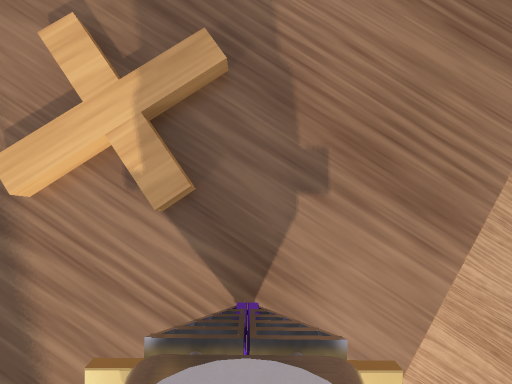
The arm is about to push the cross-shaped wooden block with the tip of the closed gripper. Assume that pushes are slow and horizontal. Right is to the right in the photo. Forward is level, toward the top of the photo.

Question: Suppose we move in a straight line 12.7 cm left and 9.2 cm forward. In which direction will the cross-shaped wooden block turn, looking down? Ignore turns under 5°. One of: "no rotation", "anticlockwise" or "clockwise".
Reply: clockwise

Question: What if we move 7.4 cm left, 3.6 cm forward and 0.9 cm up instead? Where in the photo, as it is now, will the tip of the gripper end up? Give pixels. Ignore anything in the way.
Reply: (101, 247)
